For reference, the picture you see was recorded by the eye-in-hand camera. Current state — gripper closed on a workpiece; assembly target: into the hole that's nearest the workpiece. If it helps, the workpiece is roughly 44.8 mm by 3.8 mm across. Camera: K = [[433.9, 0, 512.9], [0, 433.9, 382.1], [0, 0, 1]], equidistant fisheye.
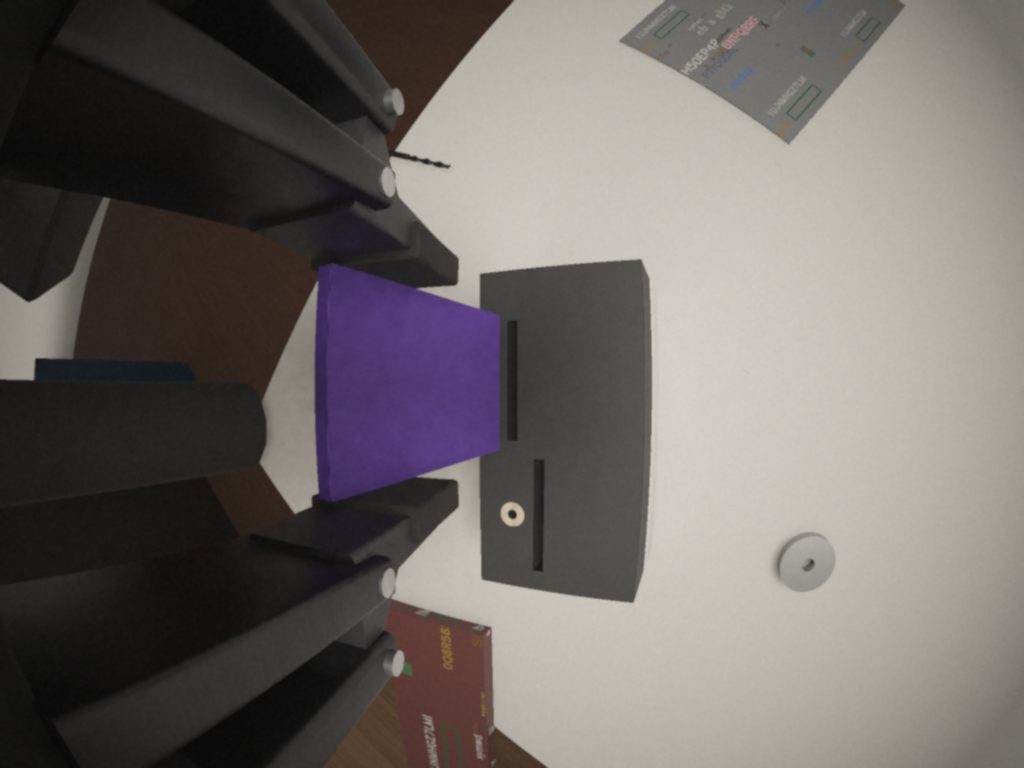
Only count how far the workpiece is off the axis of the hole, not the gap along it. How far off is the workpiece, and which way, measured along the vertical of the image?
1 mm toward the bottom
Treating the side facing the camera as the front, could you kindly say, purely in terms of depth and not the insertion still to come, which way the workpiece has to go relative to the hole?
Toward the back
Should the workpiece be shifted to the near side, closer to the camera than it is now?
No
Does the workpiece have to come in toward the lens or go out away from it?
out
